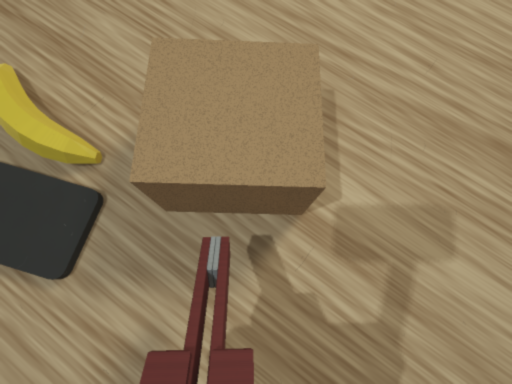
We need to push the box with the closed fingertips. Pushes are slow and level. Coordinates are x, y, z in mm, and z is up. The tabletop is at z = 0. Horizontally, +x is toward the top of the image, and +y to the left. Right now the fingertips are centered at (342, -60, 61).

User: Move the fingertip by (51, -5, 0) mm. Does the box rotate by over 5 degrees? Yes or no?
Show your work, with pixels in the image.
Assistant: The push goes from (217, 245) to (229, 156).
In the image, it goes mostly up.
The center of mass is at (235, 135). Projected to the push's height, it's at (233, 115).
The push's line passes through the center of mass.
Pushing up, through the center of mass, slides it with almost no turn.
Answer: No

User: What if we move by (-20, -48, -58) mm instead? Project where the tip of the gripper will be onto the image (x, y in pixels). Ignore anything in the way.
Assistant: (291, 283)

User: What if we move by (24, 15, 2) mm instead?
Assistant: (191, 200)

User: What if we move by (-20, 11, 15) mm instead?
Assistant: (187, 285)

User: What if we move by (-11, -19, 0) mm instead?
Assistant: (252, 266)

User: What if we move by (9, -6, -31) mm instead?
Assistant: (231, 237)

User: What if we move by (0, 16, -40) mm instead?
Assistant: (199, 251)
